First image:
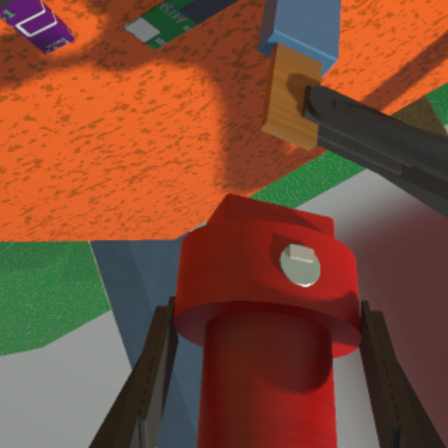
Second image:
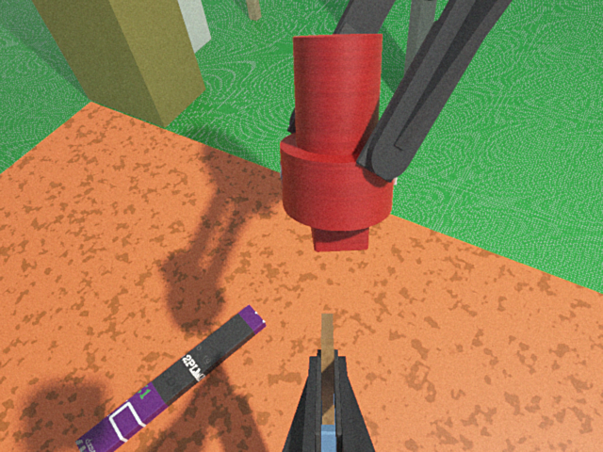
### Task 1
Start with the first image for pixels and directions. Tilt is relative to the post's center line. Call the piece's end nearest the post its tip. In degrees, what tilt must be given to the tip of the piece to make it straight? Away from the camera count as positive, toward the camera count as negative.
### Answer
+2.3°
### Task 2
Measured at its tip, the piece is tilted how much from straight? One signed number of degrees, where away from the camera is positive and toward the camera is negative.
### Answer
-2.3°
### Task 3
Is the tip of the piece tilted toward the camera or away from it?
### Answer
toward
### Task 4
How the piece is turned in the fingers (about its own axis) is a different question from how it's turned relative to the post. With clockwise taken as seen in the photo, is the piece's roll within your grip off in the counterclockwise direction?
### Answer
No
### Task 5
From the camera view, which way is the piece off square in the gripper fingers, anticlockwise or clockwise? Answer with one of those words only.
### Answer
clockwise
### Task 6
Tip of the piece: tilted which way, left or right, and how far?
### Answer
5.5° to the left
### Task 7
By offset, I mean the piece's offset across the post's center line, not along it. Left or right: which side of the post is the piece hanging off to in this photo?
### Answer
left
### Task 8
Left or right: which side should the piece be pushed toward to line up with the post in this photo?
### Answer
right
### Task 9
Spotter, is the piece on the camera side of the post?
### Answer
Yes
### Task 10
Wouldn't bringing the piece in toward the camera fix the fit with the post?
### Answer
No
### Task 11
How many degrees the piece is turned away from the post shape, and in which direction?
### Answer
5.1° counterclockwise
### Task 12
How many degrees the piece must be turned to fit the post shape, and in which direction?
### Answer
5.1° clockwise
